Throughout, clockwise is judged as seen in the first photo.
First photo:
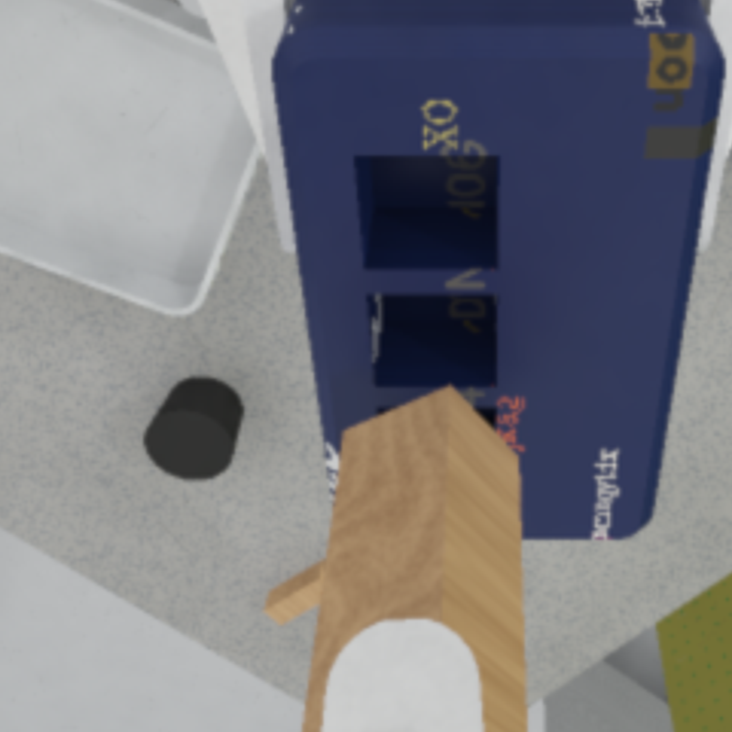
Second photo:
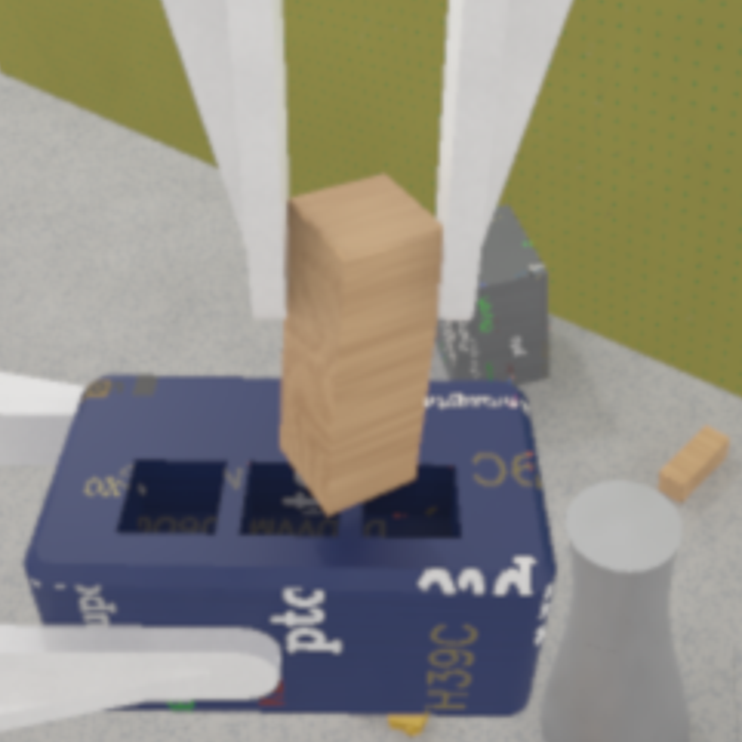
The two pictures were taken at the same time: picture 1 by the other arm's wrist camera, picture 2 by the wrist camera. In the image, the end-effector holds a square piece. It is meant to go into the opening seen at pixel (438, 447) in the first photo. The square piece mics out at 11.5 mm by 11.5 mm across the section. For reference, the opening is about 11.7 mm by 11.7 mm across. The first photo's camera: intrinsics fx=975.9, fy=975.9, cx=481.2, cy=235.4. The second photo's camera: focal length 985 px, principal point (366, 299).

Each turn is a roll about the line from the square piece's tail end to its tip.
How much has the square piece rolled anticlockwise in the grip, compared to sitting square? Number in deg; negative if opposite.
31
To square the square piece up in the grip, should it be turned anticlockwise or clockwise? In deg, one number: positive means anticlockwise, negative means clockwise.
-31
